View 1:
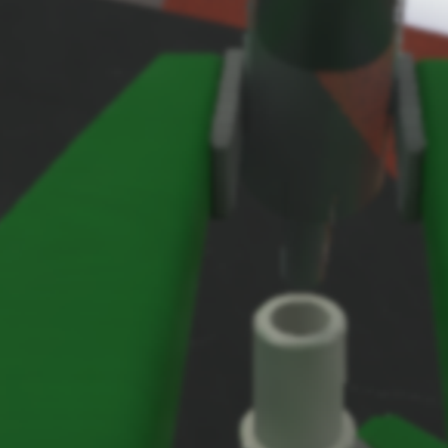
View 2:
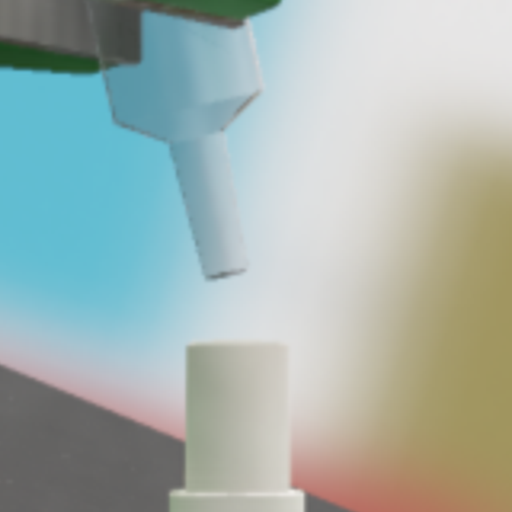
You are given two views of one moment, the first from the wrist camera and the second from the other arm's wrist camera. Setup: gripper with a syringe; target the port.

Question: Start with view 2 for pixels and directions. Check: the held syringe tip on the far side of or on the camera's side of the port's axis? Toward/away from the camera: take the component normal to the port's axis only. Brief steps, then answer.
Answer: View 2: leading end at (226, 274), port at (237, 342)
View 1: leading end at (303, 273), port at (300, 318)
Let g be the gap along the axis, d the offset away from view 2's camera, and s the offset to the right in view 2
s ≈ -1.0 mm
In view 2 it looks 6.9 mm out along the axis: 1.0 g - 0.06 d = 6.9
In view 1 it looks 0.3 mm across the axis (right is positive): -0.79 d + 0.62 s = 0.3
Solving: g = 6.8 mm, d = -1.2 mm
=> Camera's side
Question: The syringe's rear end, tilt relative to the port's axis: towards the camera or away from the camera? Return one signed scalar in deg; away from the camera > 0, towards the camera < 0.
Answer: -13
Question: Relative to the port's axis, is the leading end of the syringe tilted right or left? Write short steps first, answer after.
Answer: Leading end at (226, 274)
20 mm back along its center line: (182, 79)
If it were straight, that would be at (226, 80)
The difference has a component of 43.2 px left
At about 9.91 px/mm, that's 43.2 / 9.91 = 4.4 mm
Its rear end leans asin(4.4 / 20) = 13° that way, so its leading end points right
=> Right
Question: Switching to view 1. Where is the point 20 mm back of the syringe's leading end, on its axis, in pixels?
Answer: (314, 148)
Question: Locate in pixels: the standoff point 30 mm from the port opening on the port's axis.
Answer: (304, 81)
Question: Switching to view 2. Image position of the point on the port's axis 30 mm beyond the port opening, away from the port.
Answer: (237, 53)
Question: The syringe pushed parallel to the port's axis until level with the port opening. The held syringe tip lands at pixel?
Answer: (226, 342)
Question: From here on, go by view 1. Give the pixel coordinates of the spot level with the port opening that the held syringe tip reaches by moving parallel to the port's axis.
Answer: (302, 325)
